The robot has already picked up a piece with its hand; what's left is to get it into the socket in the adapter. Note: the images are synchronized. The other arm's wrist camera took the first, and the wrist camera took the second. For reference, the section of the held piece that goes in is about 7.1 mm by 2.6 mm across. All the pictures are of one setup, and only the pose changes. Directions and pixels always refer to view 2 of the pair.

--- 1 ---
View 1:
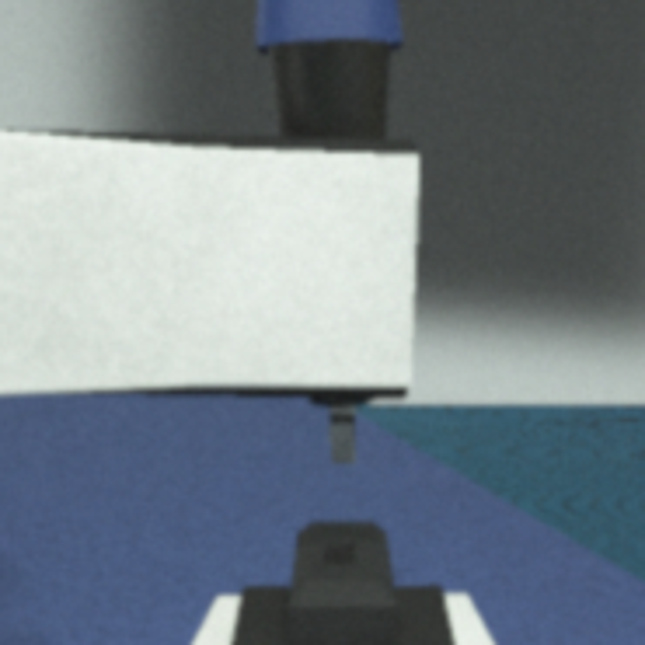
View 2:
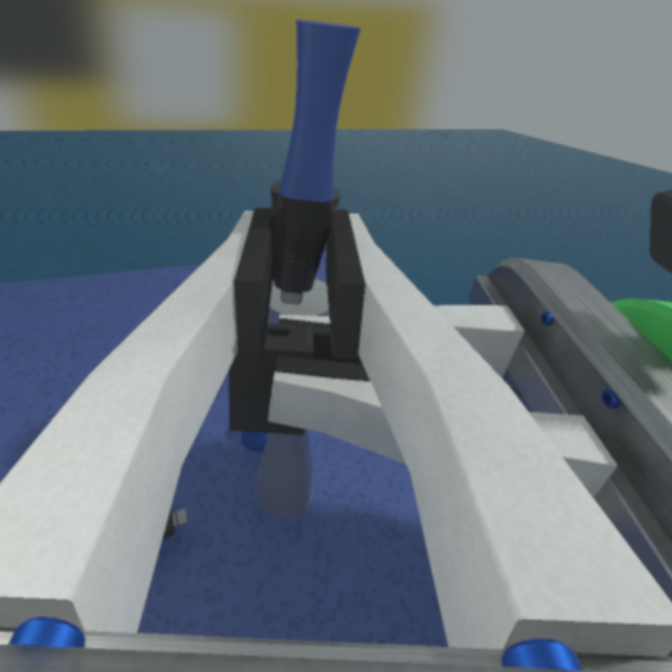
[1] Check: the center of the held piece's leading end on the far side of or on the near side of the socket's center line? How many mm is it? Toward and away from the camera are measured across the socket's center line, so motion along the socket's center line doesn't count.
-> Far side, 0.5 mm
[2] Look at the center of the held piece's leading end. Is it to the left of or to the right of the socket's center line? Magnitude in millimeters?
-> Right, 3.2 mm
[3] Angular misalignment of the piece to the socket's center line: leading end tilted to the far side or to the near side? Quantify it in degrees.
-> Far side, 1.5 degrees
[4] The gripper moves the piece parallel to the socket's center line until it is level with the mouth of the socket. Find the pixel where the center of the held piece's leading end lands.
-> [289, 331]
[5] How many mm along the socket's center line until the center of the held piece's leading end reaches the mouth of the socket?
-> 12.2 mm

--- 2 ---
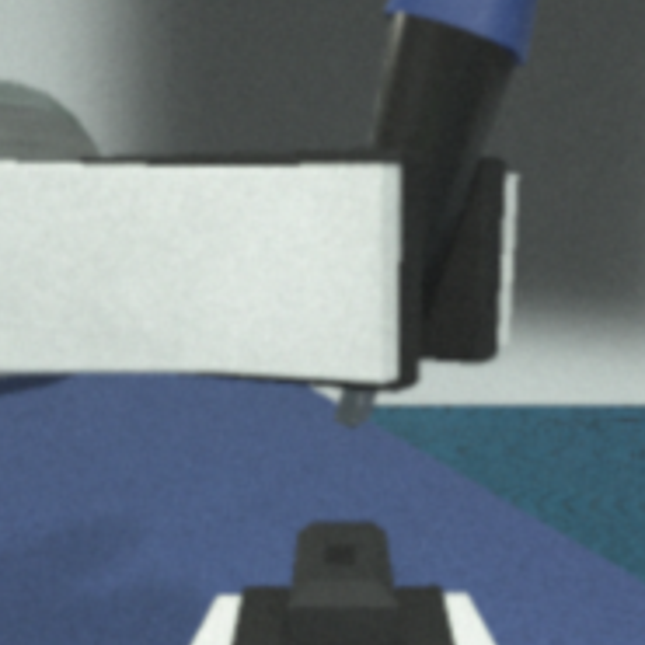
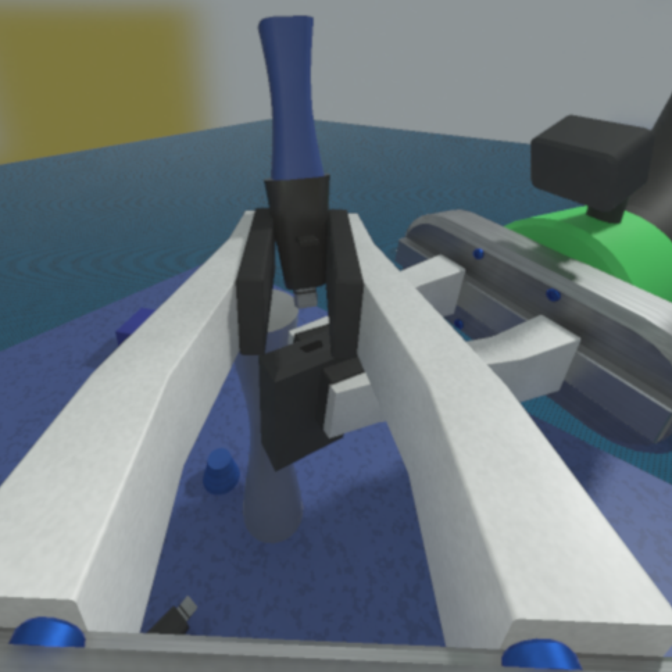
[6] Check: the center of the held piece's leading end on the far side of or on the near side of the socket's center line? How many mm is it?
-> Far side, 0.4 mm
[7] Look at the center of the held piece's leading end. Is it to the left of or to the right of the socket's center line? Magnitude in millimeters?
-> Left, 2.1 mm
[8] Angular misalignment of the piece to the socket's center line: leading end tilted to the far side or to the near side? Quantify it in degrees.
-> Near side, 14.7 degrees
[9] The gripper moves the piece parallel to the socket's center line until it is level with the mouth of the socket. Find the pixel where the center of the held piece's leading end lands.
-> [305, 345]
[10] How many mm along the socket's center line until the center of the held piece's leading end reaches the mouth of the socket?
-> 14.9 mm

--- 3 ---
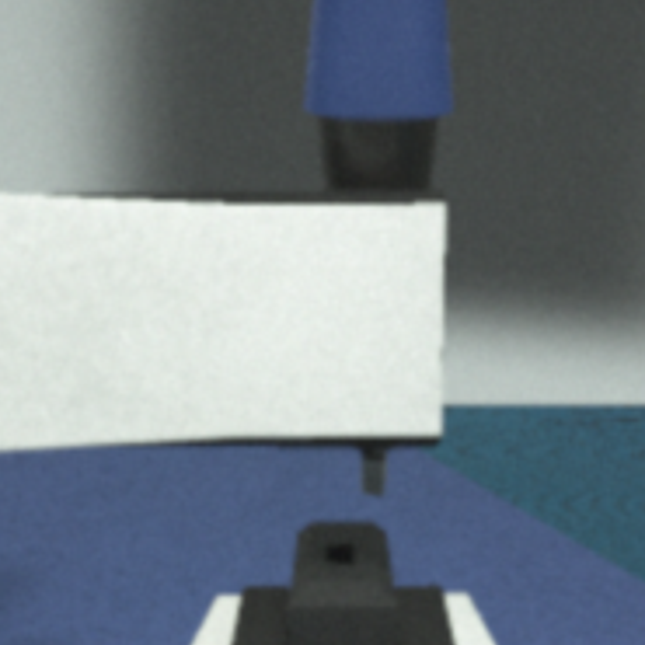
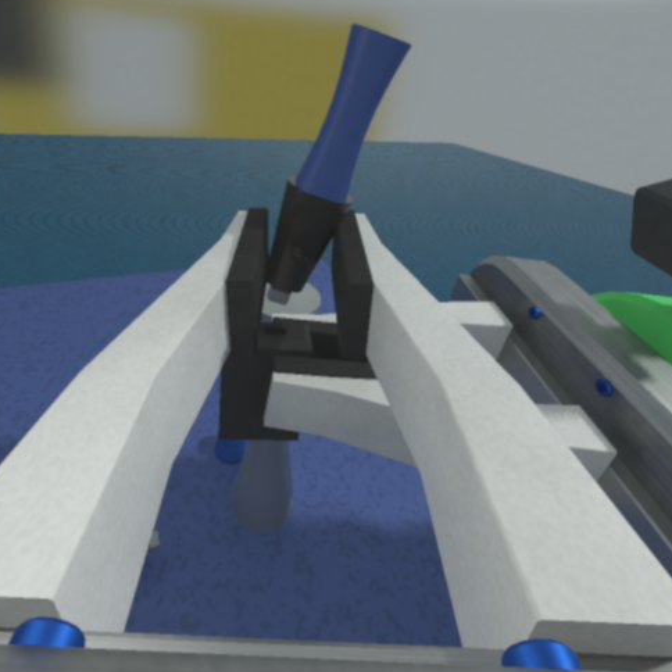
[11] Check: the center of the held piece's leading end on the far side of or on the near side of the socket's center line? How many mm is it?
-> Far side, 3.9 mm
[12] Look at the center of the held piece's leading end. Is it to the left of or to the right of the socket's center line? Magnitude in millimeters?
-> Left, 0.5 mm
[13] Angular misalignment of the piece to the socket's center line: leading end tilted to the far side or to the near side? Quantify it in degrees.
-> Near side, 1.3 degrees
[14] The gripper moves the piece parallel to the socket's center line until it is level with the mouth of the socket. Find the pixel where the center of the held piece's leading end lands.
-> [274, 322]
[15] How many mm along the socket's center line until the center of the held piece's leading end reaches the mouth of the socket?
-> 8.3 mm

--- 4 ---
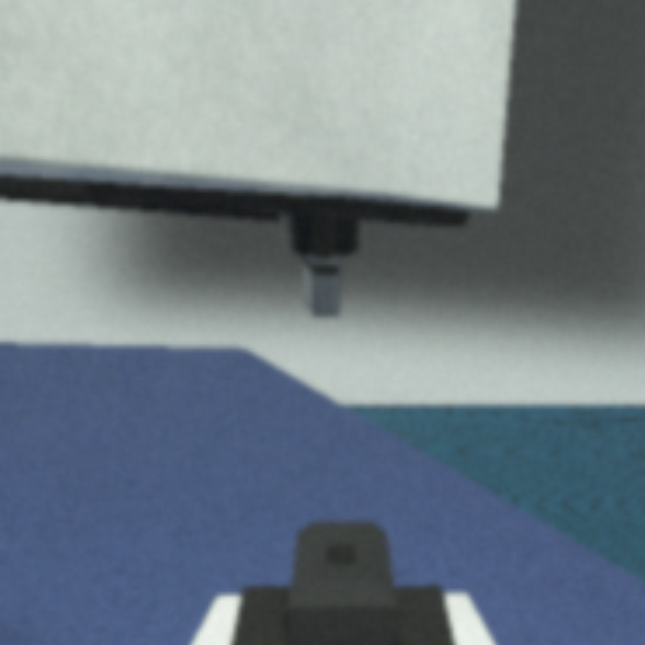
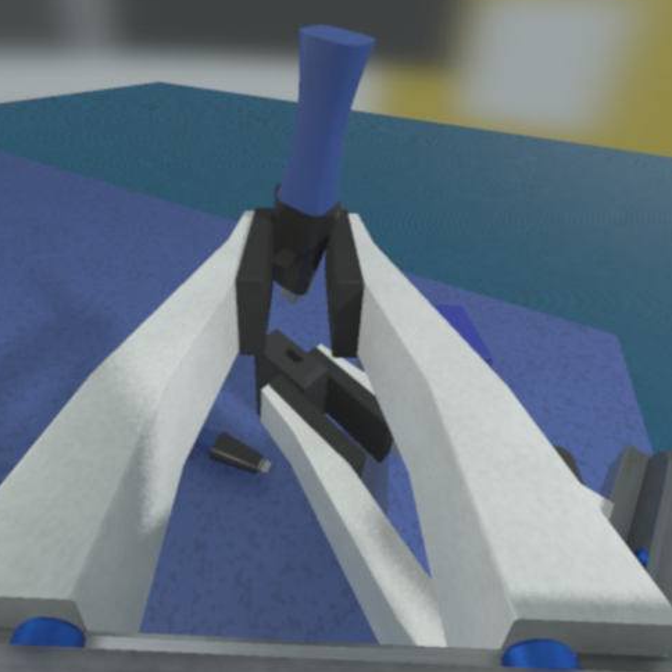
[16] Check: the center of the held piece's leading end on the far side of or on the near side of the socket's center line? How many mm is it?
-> Near side, 1.0 mm
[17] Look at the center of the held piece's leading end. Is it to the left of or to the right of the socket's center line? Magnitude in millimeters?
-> Left, 1.4 mm
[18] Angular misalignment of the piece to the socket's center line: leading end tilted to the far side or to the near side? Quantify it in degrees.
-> Far side, 7.1 degrees
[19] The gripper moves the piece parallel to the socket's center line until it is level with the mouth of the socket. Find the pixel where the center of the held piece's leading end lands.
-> [289, 358]
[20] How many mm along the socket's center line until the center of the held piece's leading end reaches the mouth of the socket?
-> 26.9 mm

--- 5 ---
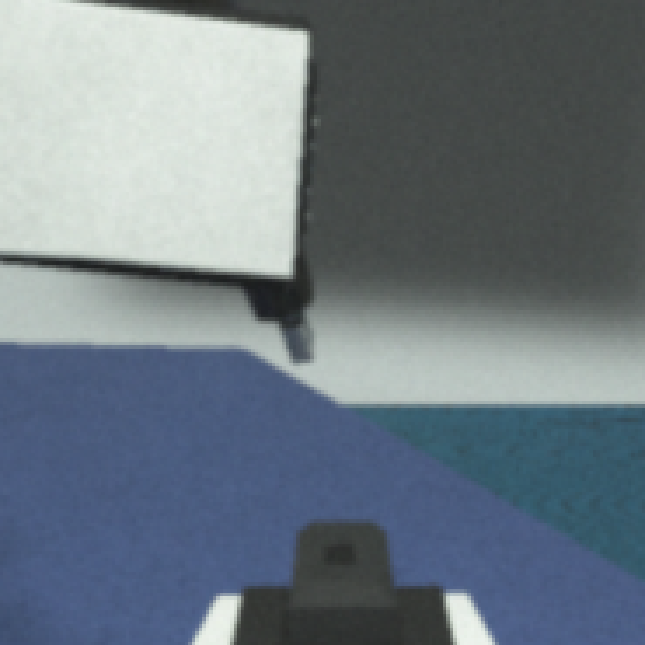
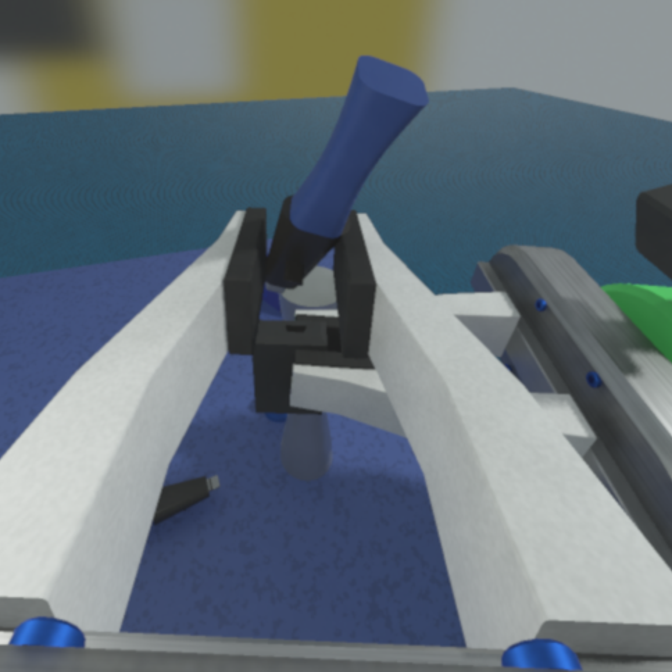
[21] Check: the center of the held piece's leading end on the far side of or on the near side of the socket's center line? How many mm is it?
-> Near side, 3.6 mm
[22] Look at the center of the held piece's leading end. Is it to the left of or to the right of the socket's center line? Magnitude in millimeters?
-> Left, 7.0 mm
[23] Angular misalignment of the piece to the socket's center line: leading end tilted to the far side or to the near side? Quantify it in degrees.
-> Far side, 18.2 degrees
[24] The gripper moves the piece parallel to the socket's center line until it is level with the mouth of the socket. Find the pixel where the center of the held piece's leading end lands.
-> [275, 336]
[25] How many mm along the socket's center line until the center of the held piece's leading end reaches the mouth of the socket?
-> 21.9 mm
